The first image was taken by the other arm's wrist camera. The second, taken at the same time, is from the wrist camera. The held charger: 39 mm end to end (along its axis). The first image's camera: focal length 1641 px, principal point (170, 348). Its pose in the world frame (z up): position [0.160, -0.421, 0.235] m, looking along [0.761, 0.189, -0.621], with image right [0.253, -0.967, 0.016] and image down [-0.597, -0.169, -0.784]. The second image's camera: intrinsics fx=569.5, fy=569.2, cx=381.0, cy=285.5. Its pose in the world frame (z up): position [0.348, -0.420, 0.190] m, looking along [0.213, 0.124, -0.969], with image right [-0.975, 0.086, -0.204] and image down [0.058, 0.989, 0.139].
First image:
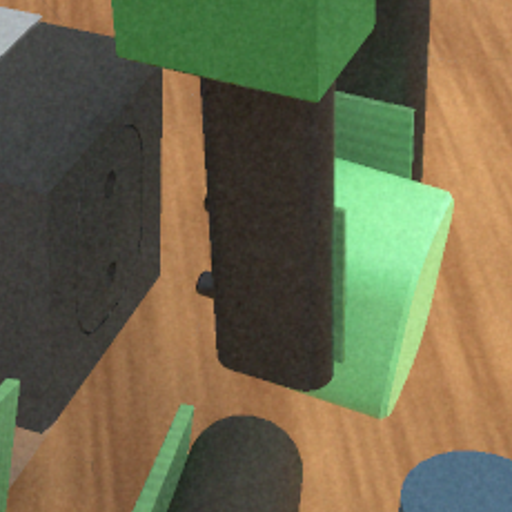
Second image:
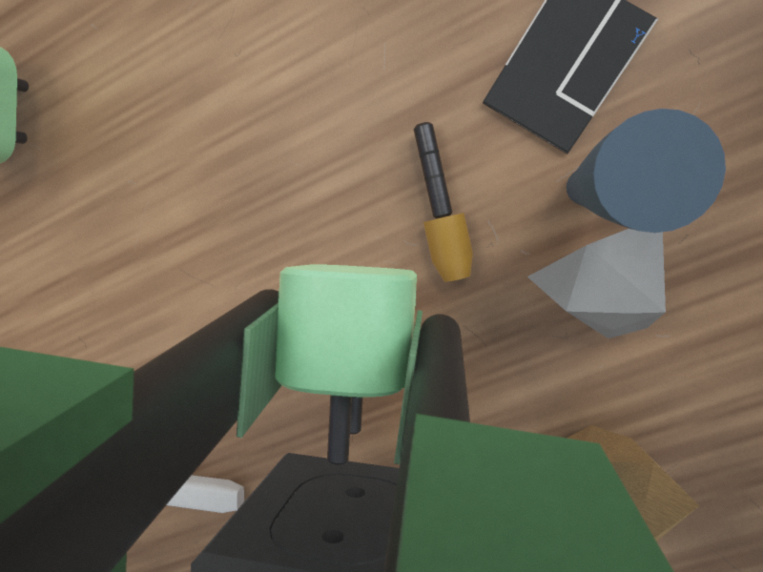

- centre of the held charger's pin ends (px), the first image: (203, 241)
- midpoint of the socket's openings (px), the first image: (110, 230)
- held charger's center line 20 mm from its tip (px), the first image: (314, 276)
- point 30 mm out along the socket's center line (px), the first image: (272, 270)
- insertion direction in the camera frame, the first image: [-0.92, -0.25, 0.29]
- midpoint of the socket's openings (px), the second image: (345, 512)
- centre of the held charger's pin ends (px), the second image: (345, 445)
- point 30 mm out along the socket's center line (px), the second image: (350, 386)
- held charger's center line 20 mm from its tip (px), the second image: (350, 354)
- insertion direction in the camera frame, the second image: [-0.04, 0.99, 0.15]
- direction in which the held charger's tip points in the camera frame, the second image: [-0.06, 1.00, 0.07]
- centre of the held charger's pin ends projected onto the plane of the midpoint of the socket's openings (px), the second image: (342, 519)
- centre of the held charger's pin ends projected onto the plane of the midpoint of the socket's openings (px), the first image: (109, 218)
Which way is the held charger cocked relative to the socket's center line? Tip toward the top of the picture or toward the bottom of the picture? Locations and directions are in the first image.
up
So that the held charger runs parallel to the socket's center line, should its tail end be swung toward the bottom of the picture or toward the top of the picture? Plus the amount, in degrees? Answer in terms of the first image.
4 deg up
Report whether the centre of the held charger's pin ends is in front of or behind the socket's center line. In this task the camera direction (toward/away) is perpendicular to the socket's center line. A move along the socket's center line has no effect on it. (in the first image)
in front
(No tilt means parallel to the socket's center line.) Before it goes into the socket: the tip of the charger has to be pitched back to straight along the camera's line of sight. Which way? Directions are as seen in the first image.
Away from the lens
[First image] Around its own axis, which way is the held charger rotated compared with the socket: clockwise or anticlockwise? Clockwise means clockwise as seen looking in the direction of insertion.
anticlockwise
